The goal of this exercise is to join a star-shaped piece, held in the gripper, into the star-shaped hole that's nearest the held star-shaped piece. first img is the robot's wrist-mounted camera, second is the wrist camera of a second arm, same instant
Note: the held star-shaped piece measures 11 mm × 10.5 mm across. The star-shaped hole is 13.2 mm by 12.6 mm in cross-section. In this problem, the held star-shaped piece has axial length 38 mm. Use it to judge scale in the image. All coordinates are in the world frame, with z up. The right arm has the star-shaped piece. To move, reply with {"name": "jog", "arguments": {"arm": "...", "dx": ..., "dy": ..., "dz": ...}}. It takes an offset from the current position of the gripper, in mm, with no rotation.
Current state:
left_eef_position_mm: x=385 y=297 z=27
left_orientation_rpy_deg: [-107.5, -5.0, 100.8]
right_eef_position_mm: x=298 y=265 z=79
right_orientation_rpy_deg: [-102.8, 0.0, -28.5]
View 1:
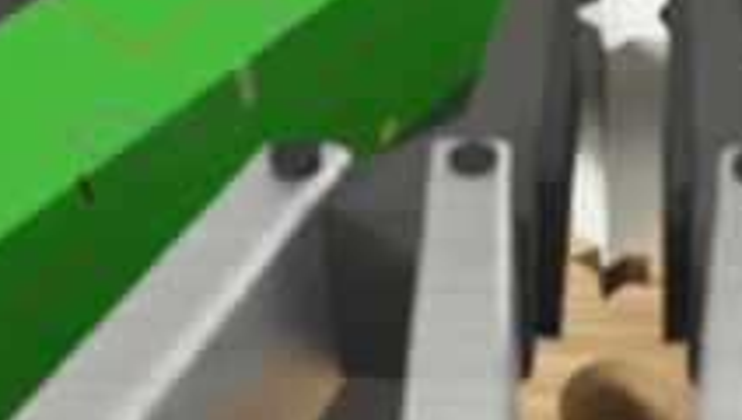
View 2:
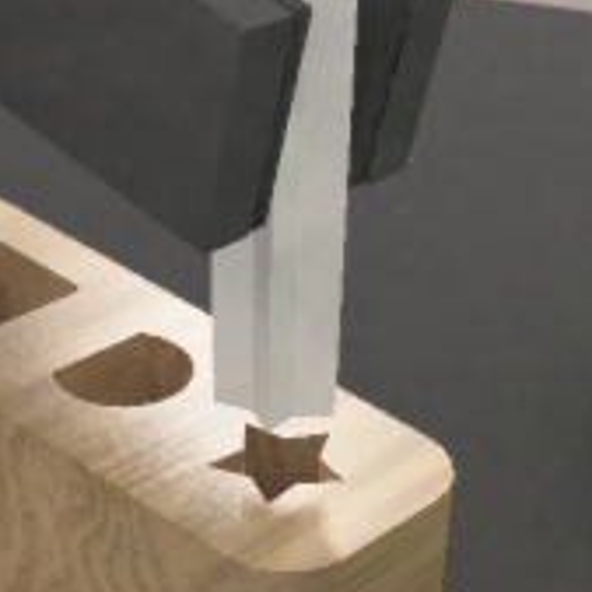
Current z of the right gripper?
79 mm
